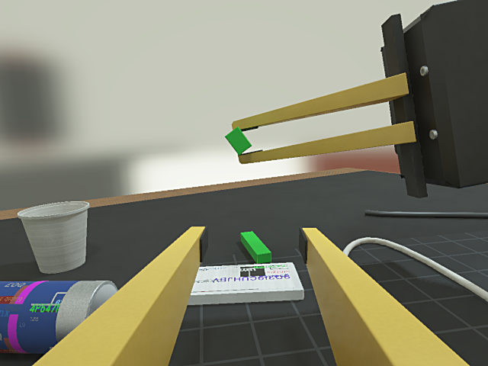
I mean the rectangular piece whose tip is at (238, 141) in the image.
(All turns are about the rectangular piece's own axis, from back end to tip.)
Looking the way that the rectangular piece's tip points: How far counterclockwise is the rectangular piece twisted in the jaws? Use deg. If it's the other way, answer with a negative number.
-25
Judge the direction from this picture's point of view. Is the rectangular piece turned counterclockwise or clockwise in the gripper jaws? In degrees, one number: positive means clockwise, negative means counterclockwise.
-25
